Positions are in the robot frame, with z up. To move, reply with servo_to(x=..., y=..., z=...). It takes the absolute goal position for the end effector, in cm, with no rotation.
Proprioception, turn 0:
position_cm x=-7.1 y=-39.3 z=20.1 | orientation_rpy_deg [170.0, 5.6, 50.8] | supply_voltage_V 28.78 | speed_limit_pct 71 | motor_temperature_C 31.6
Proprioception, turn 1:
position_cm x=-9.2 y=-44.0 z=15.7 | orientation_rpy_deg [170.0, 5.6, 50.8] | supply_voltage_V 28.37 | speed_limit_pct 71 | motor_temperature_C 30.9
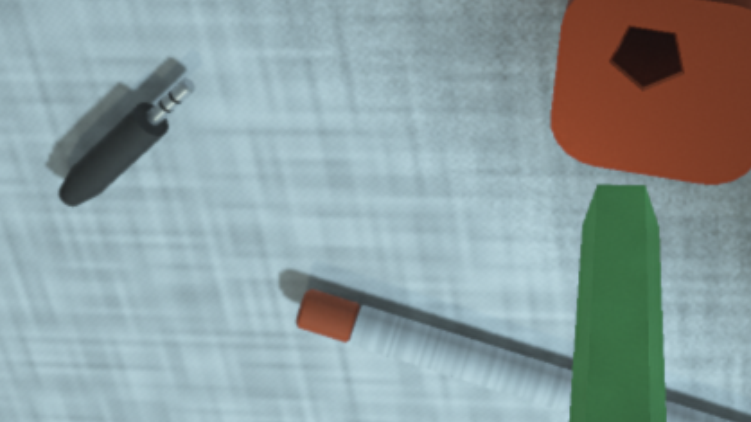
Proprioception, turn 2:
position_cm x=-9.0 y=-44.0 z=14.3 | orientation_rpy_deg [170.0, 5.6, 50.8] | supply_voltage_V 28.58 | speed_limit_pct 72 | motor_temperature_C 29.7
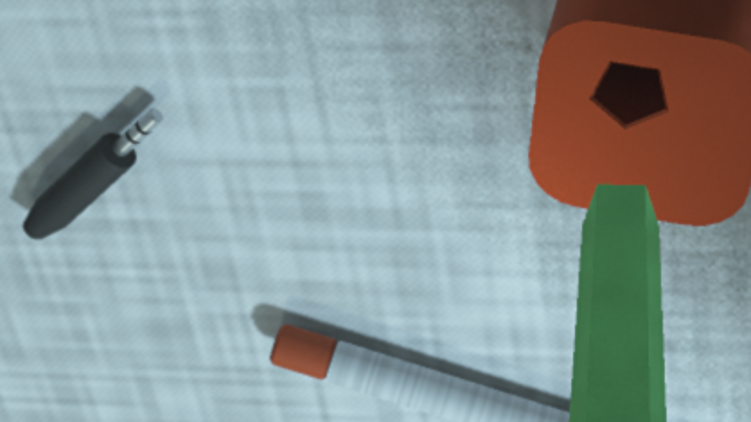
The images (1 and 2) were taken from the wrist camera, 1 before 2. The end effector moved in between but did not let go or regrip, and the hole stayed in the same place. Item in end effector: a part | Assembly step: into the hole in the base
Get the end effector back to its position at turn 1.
servo_to(x=-9.2, y=-44.0, z=15.7)
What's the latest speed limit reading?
72%
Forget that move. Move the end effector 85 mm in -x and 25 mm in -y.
servo_to(x=-17.5, y=-46.5, z=14.3)
